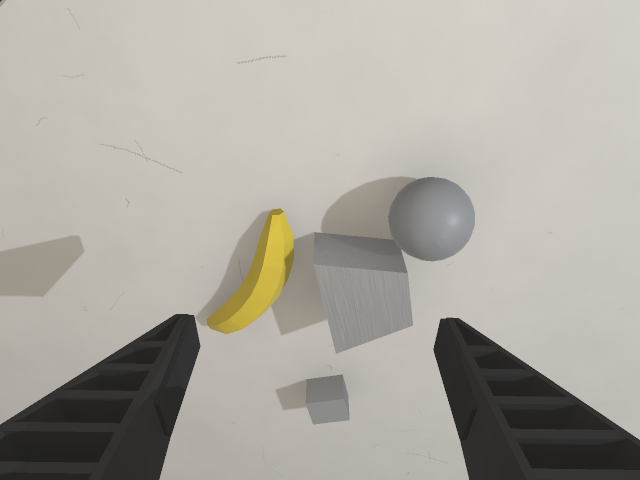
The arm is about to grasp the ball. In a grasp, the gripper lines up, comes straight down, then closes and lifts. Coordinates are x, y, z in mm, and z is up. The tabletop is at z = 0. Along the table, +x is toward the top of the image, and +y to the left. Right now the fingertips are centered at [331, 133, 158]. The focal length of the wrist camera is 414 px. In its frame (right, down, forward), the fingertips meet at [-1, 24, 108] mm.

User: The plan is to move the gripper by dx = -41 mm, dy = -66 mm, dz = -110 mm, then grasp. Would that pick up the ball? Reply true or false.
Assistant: false

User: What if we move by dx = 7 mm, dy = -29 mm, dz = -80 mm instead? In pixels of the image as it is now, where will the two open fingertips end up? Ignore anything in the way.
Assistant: [314, 177] and [464, 179]

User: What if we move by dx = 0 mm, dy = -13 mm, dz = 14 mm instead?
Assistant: [239, 374] and [507, 378]
